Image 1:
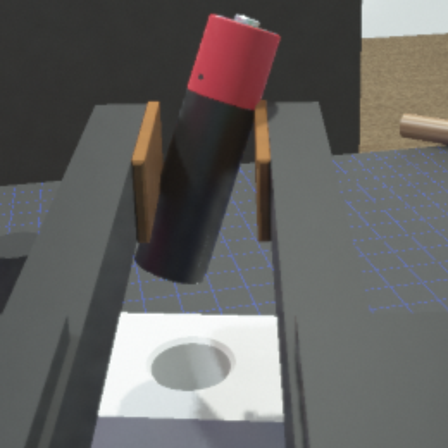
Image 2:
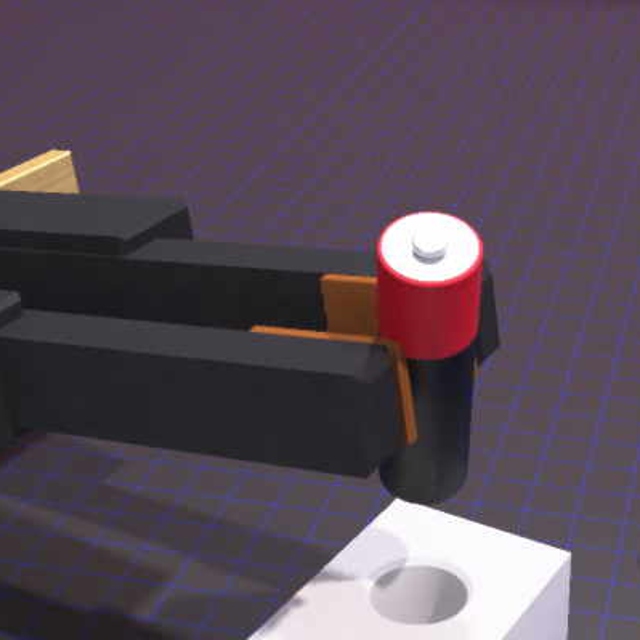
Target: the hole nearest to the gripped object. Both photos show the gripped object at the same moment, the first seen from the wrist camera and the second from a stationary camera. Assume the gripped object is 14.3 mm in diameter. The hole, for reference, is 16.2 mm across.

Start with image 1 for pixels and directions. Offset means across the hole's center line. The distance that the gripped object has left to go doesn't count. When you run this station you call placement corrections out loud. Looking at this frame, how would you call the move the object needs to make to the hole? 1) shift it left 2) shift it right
2

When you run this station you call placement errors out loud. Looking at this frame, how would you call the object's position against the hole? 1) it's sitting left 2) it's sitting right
1

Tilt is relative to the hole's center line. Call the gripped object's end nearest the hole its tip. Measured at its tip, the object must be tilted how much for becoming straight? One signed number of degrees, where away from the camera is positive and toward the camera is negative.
+9°

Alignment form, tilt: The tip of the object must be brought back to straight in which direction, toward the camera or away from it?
The tip must be brought back 9° away from the camera.

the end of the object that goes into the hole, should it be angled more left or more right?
right

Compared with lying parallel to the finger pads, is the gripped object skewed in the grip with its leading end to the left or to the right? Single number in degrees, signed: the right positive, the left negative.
-18
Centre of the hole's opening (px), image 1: (190, 362)
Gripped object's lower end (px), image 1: (169, 269)
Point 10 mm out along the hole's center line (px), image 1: (189, 317)
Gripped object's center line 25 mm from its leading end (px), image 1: (207, 147)
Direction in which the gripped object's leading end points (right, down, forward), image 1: [-0.30, 0.95, 0.02]
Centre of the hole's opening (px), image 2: (418, 589)
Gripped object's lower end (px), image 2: (422, 469)
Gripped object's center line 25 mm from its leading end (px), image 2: (426, 367)
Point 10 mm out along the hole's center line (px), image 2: (418, 538)
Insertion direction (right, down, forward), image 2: [0.00, 0.91, 0.42]
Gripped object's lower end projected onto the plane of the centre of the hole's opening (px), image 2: (423, 576)
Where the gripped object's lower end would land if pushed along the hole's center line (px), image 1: (172, 364)

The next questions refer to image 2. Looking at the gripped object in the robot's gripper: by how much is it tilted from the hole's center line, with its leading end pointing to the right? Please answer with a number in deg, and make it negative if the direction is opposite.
-1

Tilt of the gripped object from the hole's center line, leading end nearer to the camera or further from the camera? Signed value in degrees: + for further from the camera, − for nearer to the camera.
21

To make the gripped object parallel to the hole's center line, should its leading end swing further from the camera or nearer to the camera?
Nearer
